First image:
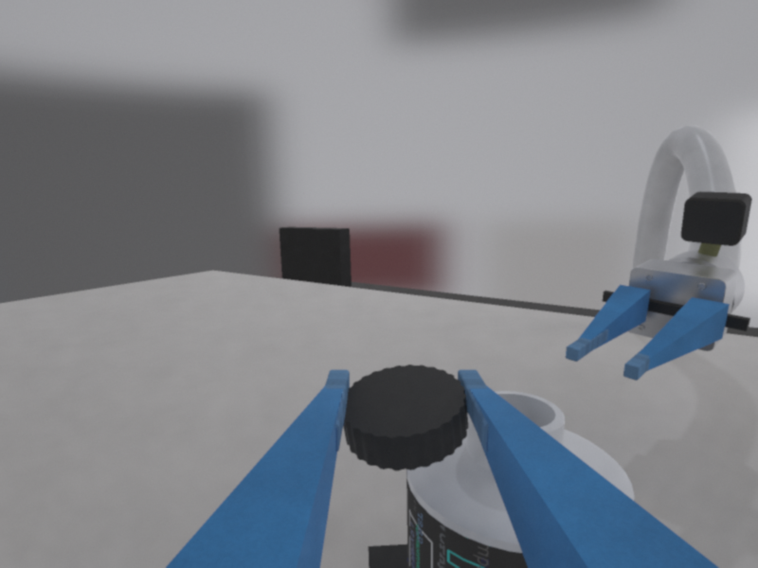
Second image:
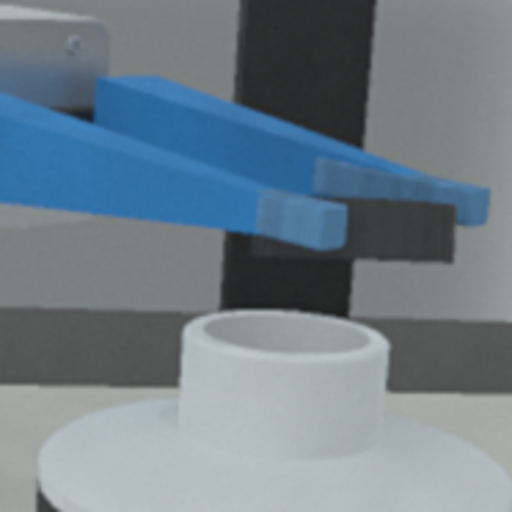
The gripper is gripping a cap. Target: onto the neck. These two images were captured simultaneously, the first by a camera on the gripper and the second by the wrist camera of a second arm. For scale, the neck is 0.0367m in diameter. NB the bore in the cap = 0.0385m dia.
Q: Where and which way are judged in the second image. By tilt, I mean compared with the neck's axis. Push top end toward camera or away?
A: toward
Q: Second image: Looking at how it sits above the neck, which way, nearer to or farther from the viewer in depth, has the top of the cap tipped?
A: Away from the viewer
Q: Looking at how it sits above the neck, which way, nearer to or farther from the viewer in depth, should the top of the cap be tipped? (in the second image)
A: Toward the viewer
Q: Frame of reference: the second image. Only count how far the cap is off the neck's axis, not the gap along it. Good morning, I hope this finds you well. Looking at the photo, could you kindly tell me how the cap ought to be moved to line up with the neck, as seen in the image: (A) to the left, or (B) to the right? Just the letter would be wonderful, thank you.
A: A
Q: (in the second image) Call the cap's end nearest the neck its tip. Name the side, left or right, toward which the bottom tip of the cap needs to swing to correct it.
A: left
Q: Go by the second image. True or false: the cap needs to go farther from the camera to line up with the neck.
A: False
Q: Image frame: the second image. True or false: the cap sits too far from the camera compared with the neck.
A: True
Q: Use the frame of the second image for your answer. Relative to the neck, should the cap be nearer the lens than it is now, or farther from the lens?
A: Nearer
